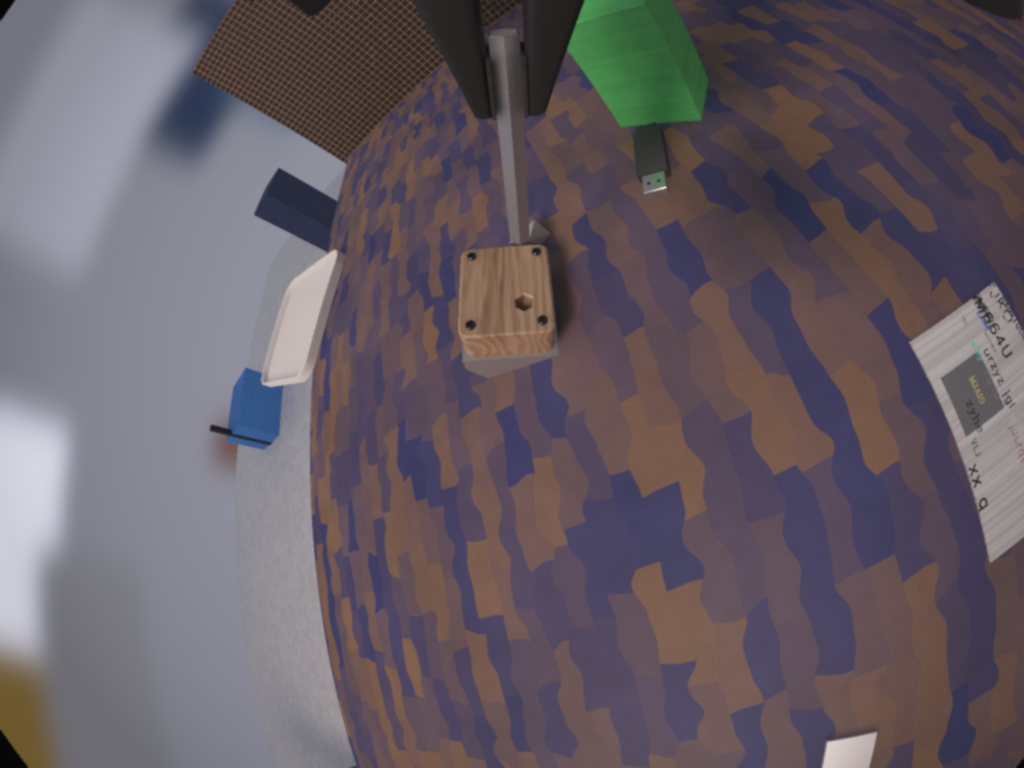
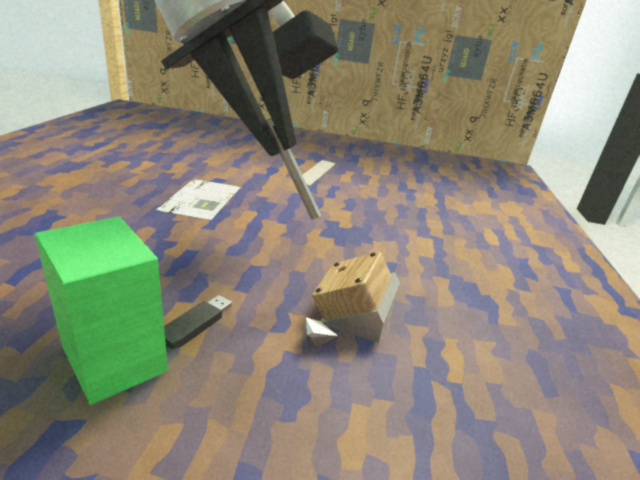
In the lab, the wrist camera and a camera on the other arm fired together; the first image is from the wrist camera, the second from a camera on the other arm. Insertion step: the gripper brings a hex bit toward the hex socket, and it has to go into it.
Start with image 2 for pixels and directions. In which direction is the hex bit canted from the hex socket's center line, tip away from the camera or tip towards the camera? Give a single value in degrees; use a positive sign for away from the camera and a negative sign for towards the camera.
-0.1
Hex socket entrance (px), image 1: (524, 302)
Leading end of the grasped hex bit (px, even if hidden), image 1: (519, 237)
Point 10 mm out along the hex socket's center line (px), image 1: (523, 289)
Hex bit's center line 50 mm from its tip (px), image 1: (510, 112)
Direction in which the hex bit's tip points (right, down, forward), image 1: [0.04, 0.37, 0.93]
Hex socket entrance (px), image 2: (341, 269)
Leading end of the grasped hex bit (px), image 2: (316, 217)
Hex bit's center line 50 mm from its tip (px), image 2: (284, 151)
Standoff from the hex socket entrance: 43 mm
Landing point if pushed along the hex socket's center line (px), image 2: (340, 269)
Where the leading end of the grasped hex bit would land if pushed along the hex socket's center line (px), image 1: (524, 302)

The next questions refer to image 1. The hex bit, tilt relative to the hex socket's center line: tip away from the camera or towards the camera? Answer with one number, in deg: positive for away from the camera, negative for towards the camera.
0.2
